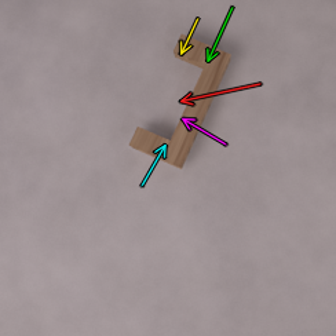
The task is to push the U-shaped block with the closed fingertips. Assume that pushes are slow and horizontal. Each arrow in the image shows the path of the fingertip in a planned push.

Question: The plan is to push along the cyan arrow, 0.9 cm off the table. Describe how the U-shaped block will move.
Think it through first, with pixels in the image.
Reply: The push goes from [142, 185] to [165, 145].
In the image, it goes mostly up.
The center of mass is at [188, 104].
The push's line passes through the center of mass.
Pushing up, through the center of mass, slides it with almost no turn.
Answer: It slides along with almost no turn.
